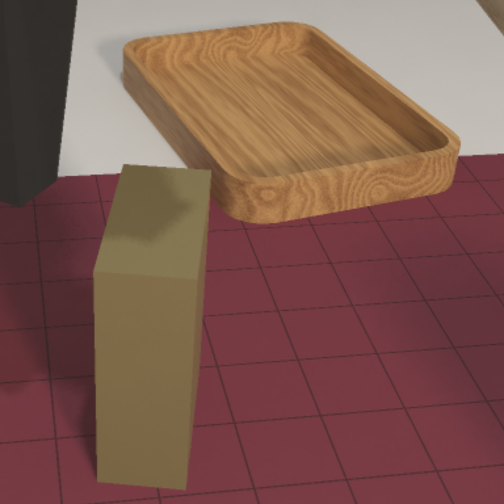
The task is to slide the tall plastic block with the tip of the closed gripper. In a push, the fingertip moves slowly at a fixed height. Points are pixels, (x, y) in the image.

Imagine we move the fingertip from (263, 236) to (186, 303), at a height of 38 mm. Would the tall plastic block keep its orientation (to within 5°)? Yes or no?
Yes
